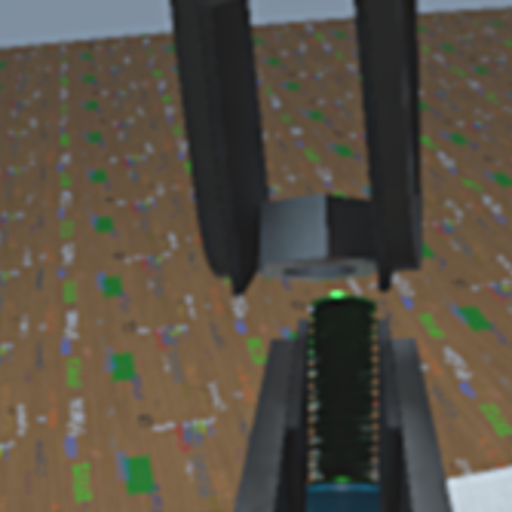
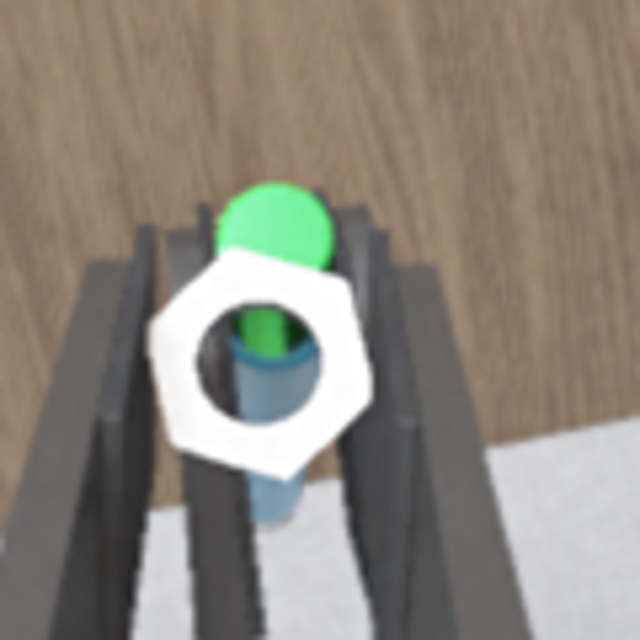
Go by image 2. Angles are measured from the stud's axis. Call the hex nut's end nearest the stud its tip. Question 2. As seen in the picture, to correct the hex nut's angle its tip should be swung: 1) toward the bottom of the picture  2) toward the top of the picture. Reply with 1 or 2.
1

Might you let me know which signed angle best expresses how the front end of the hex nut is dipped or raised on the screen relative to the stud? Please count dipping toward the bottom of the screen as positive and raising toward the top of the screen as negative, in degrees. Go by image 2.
-7.1°

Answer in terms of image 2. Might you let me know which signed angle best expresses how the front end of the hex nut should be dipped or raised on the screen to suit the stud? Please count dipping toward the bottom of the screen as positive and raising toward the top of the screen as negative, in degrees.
+7.1°

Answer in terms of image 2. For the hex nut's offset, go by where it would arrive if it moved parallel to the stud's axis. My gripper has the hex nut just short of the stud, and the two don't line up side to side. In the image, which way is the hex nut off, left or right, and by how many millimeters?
Left, 1.2 mm

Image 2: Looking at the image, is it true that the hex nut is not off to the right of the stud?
Yes

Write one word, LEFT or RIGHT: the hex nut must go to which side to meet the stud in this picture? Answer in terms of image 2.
RIGHT

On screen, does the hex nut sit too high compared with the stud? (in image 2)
No

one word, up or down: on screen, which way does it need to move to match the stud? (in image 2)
up

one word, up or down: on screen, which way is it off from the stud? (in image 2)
down
